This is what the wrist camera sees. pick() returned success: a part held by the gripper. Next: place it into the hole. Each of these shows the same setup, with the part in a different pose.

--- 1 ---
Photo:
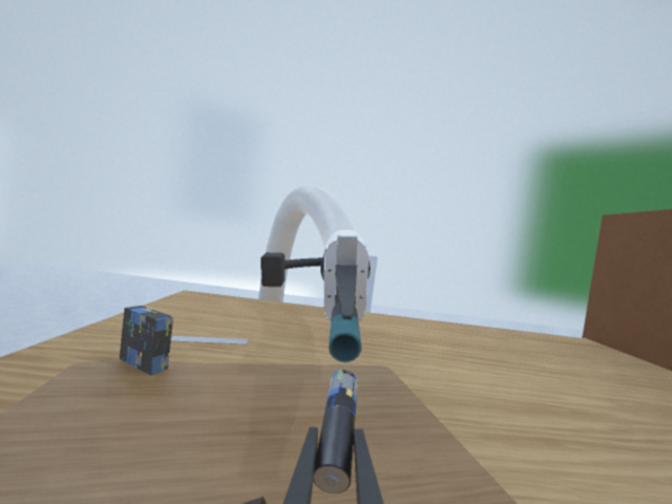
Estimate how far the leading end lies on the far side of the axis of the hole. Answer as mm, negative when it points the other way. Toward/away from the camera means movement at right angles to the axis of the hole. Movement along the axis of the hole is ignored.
12.8

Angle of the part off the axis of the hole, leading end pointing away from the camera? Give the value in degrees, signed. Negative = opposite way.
-5

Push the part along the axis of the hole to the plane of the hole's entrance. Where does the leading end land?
(344, 363)

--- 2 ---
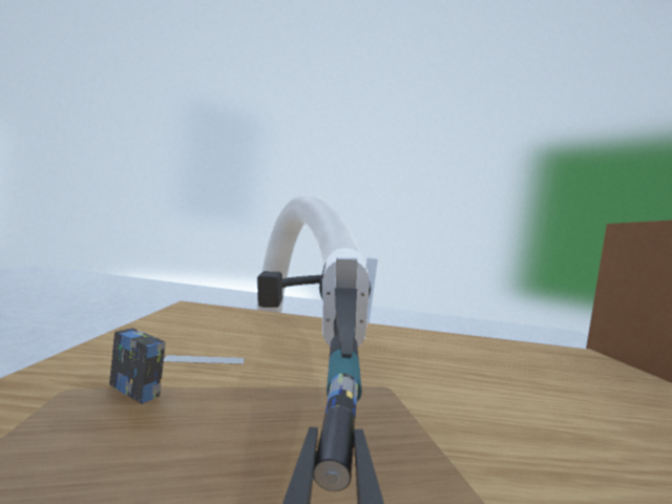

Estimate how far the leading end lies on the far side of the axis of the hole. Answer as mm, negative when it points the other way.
-6.1

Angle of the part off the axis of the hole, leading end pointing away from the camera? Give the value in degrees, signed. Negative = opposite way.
0

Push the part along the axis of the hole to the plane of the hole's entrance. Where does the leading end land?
(344, 384)

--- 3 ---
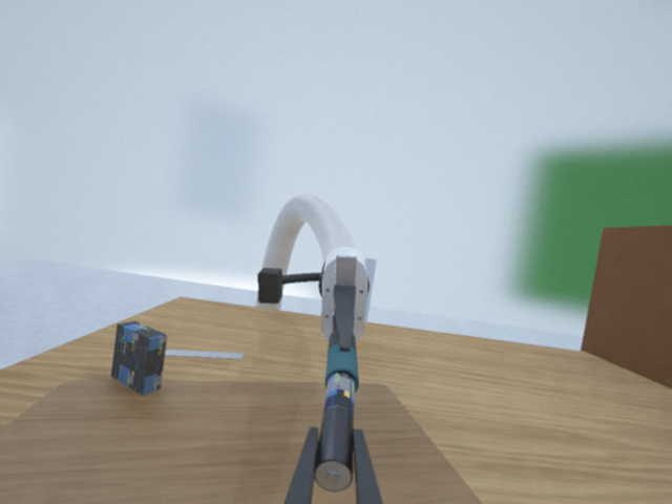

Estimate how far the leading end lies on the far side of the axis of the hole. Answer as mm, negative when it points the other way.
-5.5

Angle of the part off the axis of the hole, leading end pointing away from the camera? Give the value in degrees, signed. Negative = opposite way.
0

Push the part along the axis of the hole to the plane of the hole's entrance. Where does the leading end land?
(341, 376)

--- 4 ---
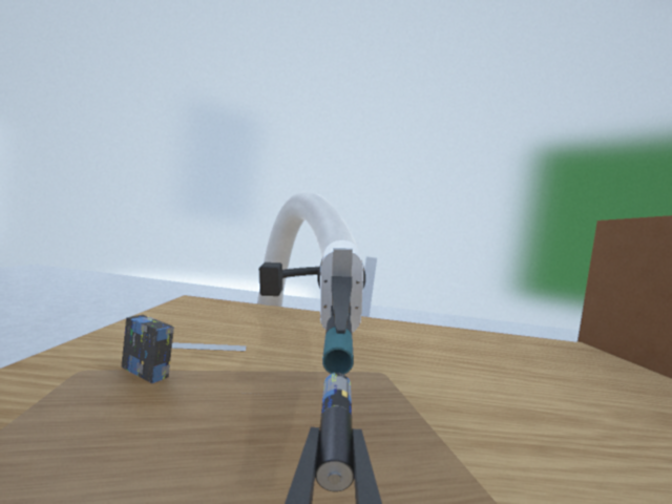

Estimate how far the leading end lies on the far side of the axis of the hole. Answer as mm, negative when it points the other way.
0.0

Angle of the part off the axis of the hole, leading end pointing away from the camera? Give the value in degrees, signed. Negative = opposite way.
0

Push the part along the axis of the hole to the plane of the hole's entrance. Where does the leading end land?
(338, 361)

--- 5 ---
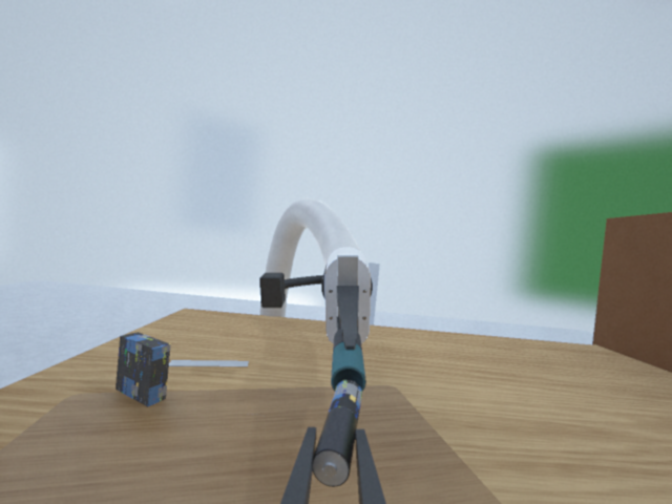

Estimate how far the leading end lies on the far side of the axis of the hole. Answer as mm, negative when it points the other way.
5.1

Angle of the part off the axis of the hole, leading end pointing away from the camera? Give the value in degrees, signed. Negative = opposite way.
7

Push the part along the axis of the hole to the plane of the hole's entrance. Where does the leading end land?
(348, 389)

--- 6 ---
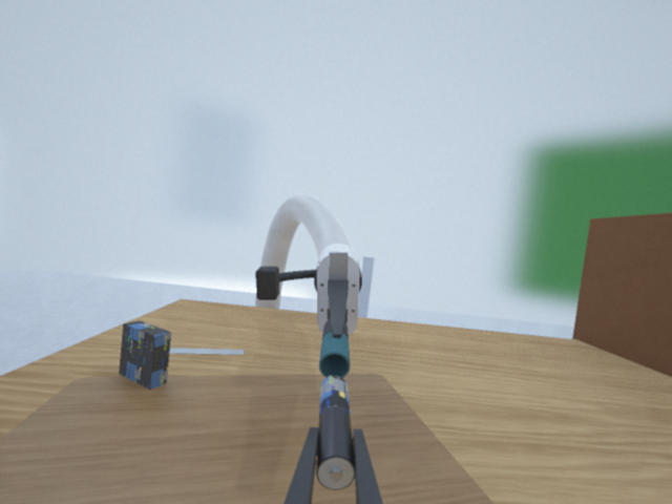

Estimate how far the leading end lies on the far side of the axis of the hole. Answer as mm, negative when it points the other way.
-2.8

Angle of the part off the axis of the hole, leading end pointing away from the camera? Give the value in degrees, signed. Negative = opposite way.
3

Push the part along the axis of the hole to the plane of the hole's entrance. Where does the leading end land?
(334, 363)

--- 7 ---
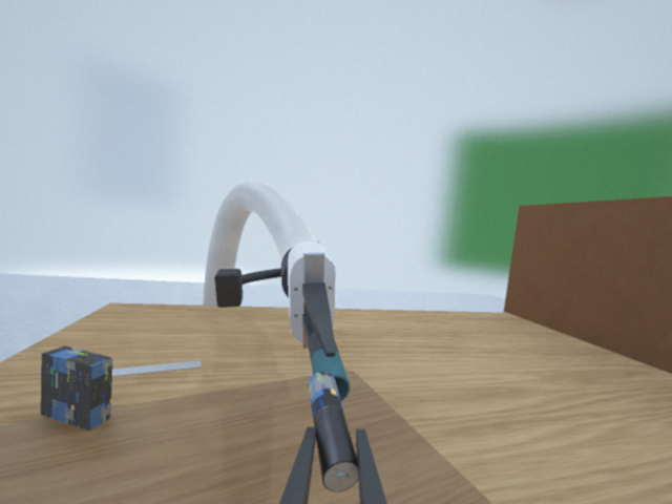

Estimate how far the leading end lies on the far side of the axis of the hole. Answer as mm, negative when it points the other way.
-12.6

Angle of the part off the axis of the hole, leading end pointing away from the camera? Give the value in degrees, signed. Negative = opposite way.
1

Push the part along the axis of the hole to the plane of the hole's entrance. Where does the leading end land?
(320, 378)

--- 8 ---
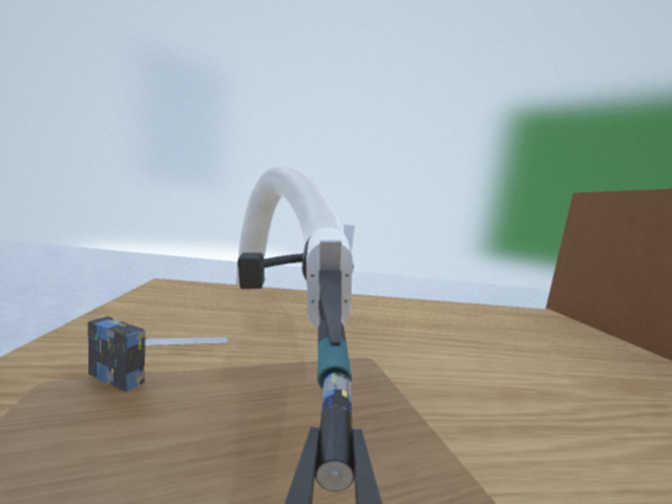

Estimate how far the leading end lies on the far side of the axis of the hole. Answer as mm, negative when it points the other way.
-3.3

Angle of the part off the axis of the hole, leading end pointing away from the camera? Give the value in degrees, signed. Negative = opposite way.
7

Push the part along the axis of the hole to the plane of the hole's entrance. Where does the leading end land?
(336, 375)
